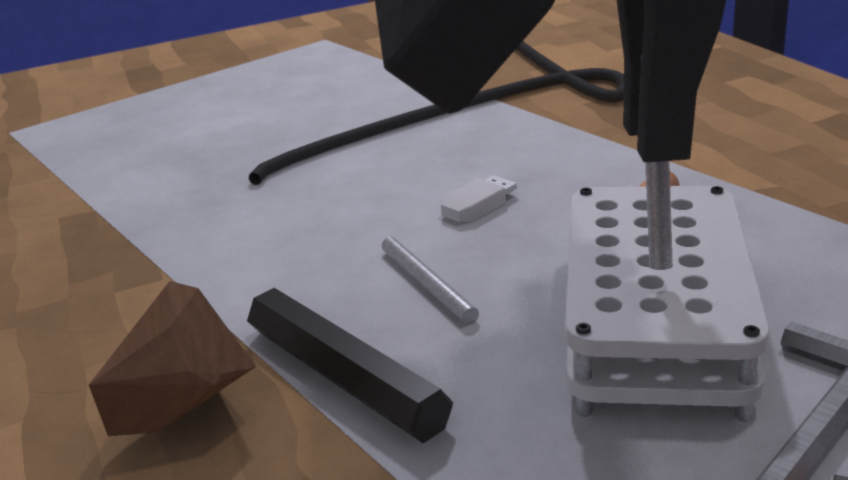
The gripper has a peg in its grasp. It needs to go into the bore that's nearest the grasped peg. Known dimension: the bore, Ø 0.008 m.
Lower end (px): [661, 266]
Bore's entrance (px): [651, 281]
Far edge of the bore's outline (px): [651, 275]
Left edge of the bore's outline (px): [638, 281]
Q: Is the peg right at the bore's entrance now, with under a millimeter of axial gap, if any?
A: No
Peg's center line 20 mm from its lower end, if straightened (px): [663, 208]
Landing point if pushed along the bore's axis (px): [660, 285]
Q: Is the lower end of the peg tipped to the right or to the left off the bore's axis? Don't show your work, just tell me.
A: Right
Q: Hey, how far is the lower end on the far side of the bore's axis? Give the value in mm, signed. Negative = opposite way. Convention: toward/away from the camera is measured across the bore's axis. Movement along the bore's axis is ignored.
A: -1.9
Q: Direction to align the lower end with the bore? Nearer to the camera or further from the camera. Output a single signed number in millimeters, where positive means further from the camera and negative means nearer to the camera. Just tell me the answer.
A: 1.9
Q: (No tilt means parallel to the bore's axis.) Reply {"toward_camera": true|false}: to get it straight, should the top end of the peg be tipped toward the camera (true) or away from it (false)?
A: {"toward_camera": true}
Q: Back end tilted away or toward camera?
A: away
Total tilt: 12 degrees
